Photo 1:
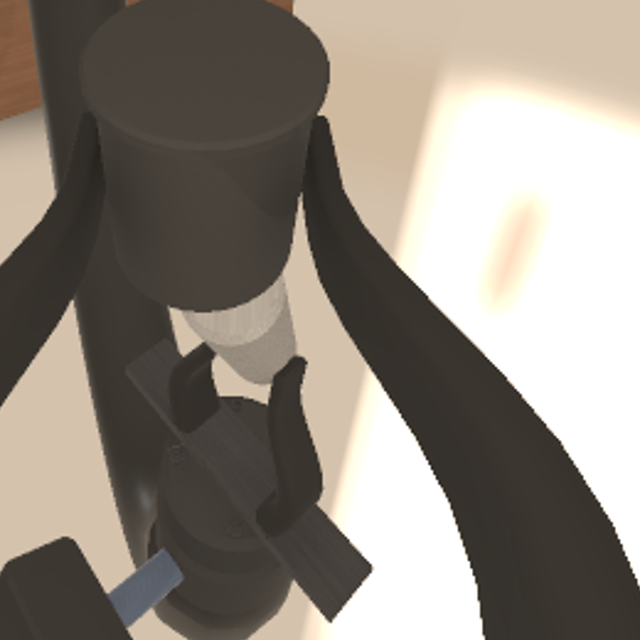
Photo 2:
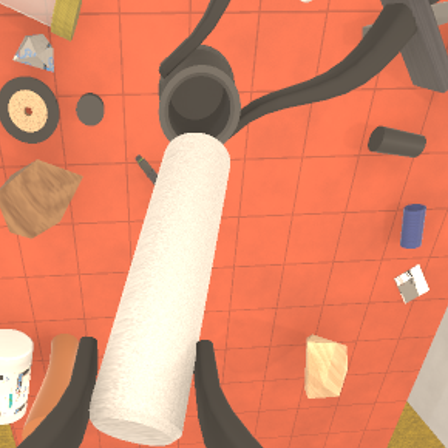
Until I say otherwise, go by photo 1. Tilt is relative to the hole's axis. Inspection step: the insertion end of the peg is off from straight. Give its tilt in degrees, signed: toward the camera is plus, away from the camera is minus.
20°

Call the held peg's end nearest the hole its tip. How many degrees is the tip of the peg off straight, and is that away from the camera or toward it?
20°, toward the camera

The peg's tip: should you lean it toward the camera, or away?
away

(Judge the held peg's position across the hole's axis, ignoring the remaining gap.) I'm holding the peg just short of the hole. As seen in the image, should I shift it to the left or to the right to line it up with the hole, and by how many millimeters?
To the left, 6 mm

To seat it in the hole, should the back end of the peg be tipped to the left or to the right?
left

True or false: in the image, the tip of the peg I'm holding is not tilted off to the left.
False

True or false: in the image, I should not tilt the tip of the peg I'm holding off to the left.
True

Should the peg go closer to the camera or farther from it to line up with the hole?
Closer

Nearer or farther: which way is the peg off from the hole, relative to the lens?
Farther

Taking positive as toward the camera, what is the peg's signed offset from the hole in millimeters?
-6 mm
